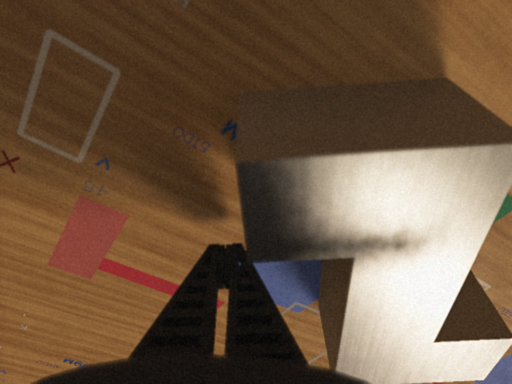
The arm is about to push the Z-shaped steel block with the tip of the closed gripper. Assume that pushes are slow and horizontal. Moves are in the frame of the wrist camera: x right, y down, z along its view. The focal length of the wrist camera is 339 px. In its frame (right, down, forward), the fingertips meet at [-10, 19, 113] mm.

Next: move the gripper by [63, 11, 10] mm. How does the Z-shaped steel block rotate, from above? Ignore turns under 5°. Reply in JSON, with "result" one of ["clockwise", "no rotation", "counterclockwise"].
{"result": "counterclockwise"}

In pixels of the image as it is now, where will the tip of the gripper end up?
[401, 274]

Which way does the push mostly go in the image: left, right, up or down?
right

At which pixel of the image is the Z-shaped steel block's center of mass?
[380, 258]

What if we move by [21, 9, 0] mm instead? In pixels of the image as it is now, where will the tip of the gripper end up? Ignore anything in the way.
[290, 276]
